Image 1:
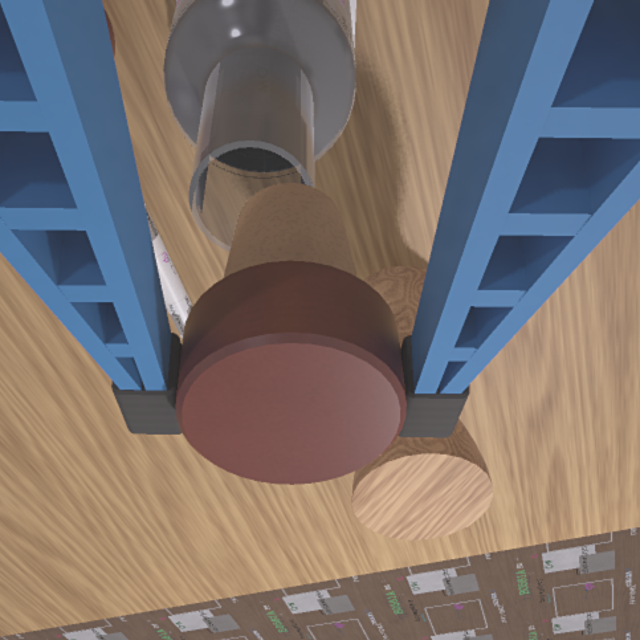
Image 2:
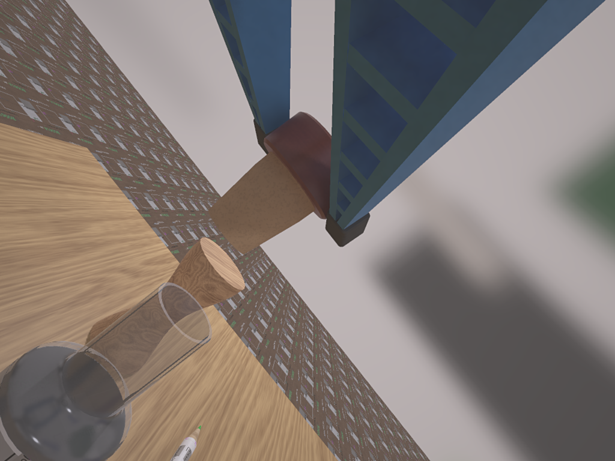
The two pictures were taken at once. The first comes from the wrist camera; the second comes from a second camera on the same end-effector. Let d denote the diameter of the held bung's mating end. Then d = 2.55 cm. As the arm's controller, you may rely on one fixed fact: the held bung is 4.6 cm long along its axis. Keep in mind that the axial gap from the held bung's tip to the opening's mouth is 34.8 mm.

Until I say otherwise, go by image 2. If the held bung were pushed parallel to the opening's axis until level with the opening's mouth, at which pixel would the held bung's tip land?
(151, 291)
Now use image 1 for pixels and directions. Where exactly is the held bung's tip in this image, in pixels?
(290, 230)
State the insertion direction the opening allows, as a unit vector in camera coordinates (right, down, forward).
[0.01, -0.79, 0.61]
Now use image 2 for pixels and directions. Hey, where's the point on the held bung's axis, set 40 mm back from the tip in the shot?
(316, 163)
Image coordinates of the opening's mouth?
(186, 312)
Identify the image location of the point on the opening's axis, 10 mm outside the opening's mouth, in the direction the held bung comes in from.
(206, 296)
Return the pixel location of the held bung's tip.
(226, 232)
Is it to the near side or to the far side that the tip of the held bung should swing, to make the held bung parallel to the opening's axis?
far side
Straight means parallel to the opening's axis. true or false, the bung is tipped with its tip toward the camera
true
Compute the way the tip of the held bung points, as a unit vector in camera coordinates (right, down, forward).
[-0.79, 0.61, -0.03]
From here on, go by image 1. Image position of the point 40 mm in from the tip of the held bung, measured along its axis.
(291, 391)
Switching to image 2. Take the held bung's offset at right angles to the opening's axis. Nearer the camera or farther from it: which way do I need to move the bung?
Farther from it.
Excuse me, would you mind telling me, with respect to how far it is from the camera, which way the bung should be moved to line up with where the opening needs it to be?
Farther from the camera
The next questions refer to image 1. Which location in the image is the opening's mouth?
(252, 202)
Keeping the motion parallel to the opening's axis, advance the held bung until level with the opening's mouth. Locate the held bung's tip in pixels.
(291, 136)
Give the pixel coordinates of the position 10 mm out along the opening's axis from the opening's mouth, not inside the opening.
(250, 227)
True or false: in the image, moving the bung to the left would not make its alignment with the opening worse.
True
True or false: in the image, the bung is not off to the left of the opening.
True
